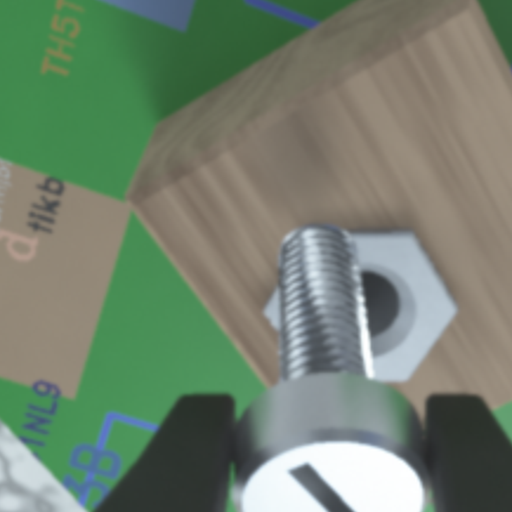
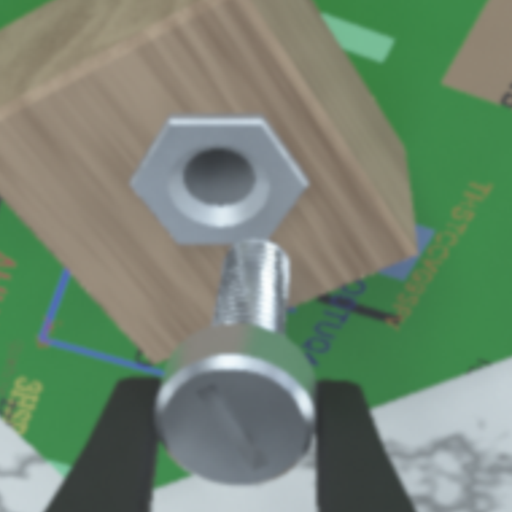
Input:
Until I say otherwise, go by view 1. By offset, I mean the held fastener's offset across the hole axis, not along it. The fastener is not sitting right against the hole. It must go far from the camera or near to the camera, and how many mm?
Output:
Far from the camera, by 11.1 mm.
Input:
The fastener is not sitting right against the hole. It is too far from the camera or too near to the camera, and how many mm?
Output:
Too near to the camera, by 11.1 mm.
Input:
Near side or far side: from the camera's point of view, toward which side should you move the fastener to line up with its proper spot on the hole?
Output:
Far side
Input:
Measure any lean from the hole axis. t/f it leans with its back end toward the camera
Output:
false
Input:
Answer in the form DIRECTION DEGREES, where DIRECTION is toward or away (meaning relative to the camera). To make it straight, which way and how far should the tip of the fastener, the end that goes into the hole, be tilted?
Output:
away 12
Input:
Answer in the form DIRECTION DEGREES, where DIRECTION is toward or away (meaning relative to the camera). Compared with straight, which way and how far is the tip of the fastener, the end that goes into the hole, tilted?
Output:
toward 12
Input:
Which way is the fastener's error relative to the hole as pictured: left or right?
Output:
Left
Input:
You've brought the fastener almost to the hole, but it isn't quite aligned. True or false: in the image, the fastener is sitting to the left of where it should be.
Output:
True
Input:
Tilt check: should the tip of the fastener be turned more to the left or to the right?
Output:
right
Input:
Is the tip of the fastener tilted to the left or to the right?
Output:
The tip is tilted to the left.
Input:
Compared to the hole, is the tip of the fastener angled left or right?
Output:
Left.
